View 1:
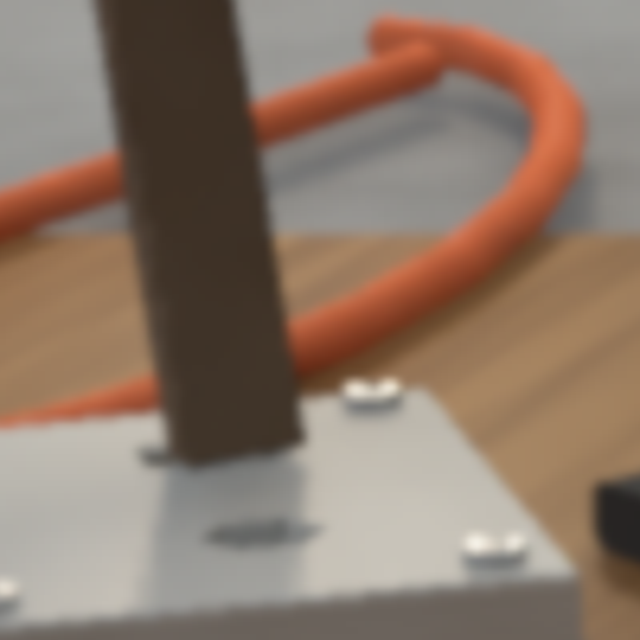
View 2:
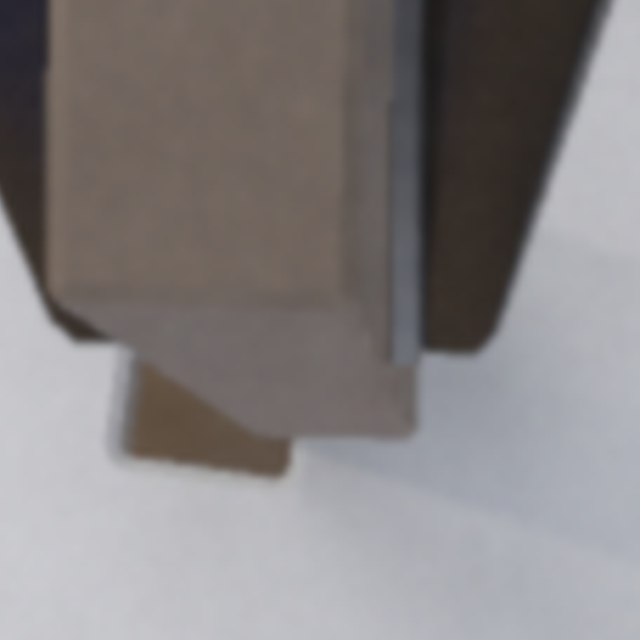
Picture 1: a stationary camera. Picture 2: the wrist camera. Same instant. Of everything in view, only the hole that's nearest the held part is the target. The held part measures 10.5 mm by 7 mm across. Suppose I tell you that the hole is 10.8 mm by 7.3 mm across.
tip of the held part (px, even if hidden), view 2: (337, 310)
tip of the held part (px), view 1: (237, 453)
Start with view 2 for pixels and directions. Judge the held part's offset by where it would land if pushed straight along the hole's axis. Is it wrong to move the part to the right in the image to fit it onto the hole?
Yes
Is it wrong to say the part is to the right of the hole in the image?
No
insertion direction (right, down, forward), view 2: [-0.01, -0.08, 1.00]
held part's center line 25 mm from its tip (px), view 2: (311, 262)
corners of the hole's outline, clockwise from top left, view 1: (140, 448), (267, 436), (279, 453), (151, 466)
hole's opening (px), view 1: (209, 451)
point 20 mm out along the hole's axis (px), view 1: (192, 218)
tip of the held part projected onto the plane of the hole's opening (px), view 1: (238, 460)
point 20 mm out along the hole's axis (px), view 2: (203, 261)
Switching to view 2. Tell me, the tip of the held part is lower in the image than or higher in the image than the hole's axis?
higher
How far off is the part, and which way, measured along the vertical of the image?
1.1 mm toward the top
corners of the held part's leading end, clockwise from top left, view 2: (266, 190), (414, 193), (407, 430), (261, 426)
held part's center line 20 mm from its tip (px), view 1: (199, 220)
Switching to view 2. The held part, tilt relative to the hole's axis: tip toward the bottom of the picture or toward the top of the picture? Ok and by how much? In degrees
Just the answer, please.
5 deg up
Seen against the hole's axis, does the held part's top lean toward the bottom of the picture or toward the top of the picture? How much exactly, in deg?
5 deg down
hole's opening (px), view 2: (220, 338)
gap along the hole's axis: 0.6 mm
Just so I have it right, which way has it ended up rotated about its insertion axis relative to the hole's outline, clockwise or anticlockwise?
Anticlockwise
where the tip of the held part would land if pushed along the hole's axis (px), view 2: (337, 312)
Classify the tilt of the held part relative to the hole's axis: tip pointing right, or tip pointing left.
right
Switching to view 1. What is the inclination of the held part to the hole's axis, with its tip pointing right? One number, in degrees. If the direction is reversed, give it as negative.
5
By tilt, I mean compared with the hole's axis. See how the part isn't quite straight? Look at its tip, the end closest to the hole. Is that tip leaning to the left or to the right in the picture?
Right
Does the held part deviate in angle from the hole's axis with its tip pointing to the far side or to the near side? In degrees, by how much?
1 deg to the near side
